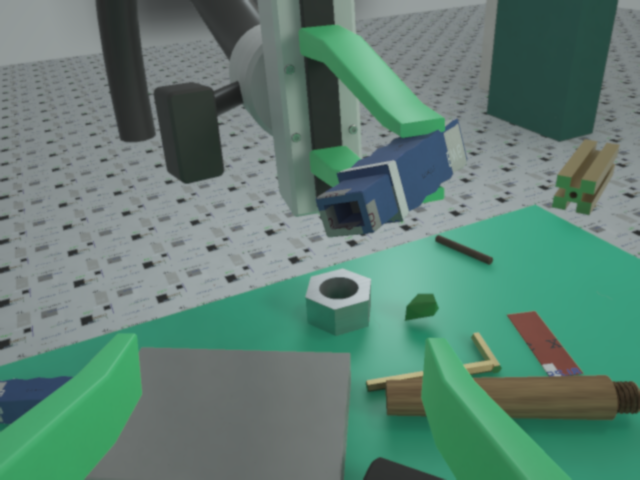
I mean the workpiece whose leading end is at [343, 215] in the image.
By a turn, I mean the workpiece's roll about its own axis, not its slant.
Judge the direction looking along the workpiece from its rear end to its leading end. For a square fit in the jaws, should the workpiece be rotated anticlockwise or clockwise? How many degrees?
14.6° anticlockwise
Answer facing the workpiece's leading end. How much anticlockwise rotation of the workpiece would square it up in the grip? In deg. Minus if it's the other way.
-14.6
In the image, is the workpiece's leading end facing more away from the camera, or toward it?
Toward
